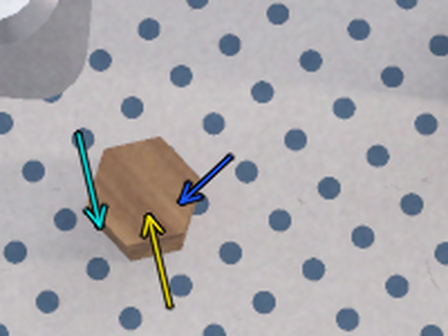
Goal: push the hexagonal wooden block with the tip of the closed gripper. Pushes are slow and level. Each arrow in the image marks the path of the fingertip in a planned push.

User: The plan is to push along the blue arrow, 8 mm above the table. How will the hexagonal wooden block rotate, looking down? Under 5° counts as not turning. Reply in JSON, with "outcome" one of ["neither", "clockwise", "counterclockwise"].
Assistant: {"outcome": "clockwise"}
